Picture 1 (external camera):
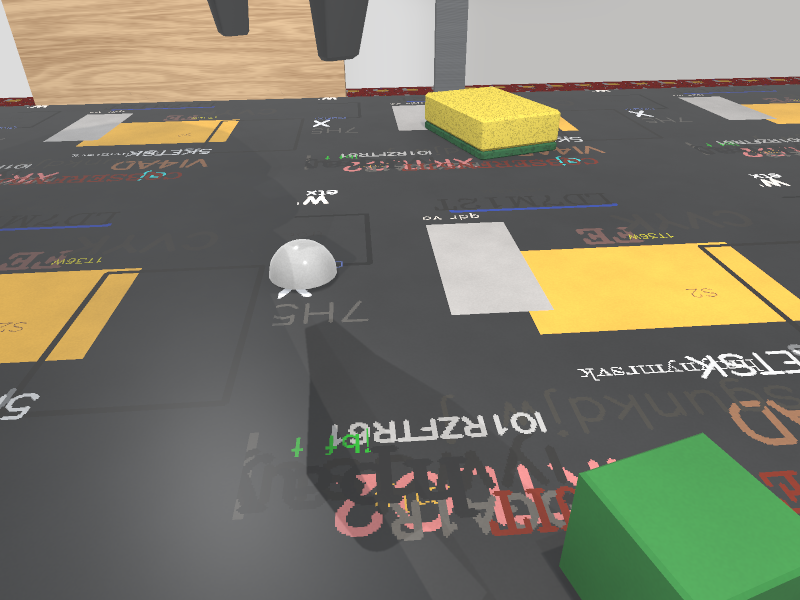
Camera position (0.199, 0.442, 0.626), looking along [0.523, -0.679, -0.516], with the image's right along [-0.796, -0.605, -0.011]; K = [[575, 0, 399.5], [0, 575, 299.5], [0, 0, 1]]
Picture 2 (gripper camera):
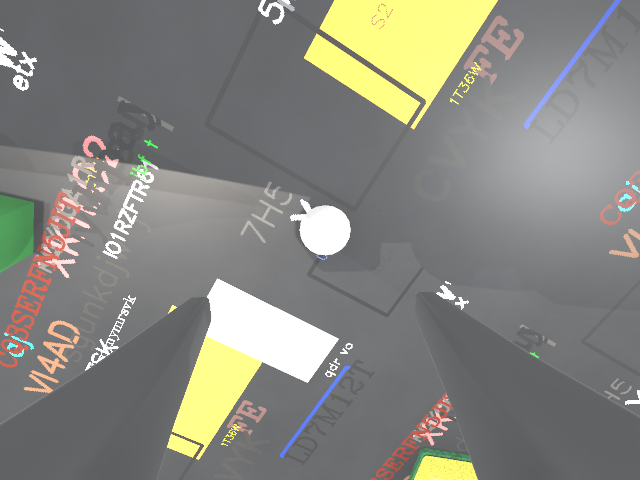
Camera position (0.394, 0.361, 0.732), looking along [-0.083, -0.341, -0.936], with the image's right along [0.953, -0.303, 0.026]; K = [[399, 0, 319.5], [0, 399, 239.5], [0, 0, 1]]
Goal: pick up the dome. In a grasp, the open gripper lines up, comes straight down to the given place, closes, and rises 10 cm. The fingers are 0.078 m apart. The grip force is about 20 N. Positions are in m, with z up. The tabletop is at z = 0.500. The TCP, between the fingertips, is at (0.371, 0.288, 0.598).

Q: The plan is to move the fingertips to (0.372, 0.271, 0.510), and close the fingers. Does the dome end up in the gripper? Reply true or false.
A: false
